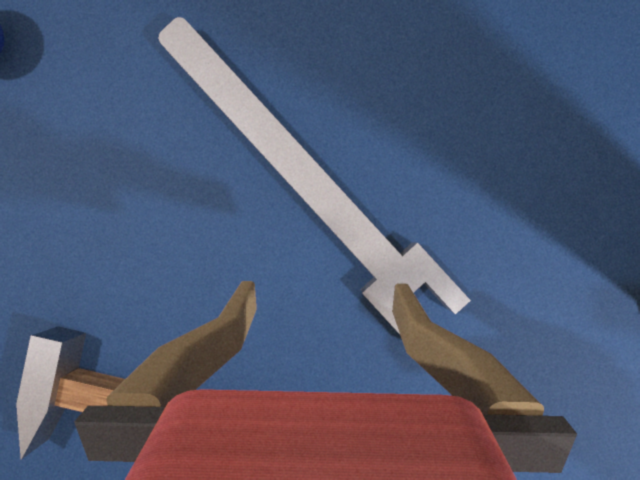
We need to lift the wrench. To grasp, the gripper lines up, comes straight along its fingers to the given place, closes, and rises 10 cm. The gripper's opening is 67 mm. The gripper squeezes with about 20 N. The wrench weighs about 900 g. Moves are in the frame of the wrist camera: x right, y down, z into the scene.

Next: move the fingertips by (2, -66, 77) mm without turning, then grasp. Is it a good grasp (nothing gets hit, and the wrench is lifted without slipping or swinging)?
No.

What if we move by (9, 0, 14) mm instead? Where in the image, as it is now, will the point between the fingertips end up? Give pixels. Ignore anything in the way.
(340, 292)

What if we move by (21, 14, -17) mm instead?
(374, 337)

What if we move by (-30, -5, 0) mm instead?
(261, 287)

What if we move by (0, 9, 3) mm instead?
(324, 315)

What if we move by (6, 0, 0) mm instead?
(336, 297)

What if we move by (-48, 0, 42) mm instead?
(245, 285)

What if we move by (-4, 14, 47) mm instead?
(317, 305)

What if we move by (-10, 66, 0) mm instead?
(304, 433)
